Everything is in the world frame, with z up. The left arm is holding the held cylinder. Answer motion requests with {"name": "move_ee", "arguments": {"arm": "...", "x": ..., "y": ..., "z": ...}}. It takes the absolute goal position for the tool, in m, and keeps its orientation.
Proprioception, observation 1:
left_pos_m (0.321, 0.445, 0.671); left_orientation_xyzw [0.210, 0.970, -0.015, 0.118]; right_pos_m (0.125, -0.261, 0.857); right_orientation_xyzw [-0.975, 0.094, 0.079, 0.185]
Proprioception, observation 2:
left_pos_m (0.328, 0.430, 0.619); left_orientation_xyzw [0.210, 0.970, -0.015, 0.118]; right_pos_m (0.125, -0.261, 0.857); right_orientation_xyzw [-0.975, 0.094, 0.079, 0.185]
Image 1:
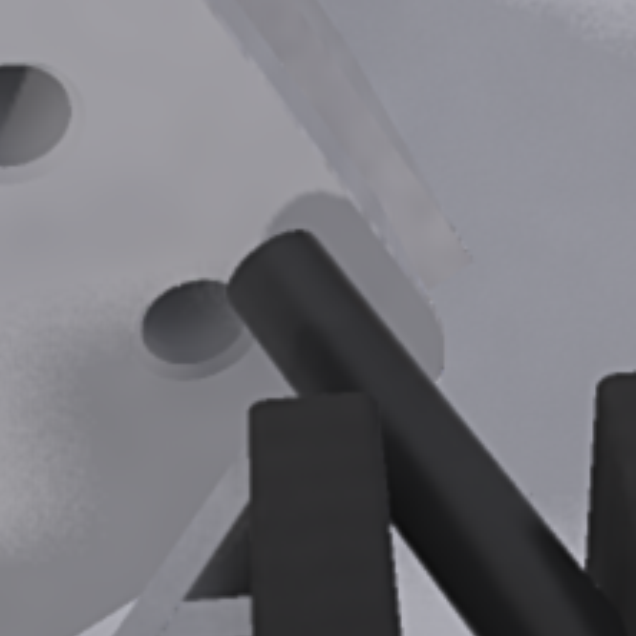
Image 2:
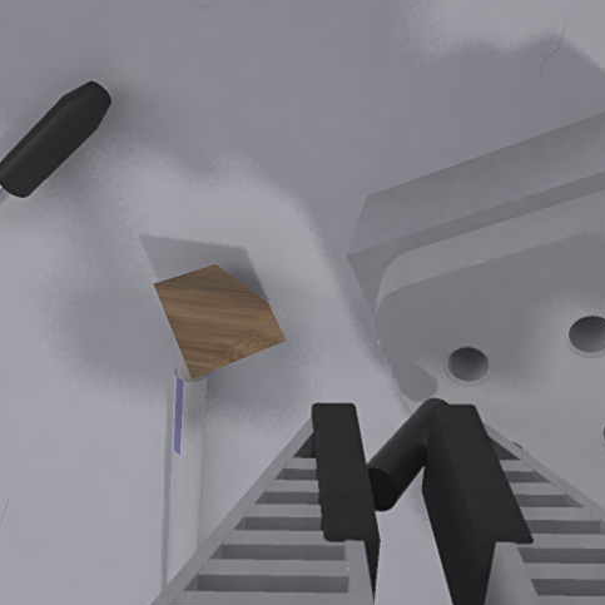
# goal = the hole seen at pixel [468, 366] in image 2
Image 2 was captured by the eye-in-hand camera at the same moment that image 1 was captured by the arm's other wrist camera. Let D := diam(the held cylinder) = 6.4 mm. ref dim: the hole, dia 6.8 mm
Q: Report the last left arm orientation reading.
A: [0.210, 0.970, -0.015, 0.118]
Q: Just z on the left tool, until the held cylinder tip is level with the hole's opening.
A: {"name": "move_ee", "arguments": {"arm": "left", "x": 0.328, "y": 0.430, "z": 0.614}}
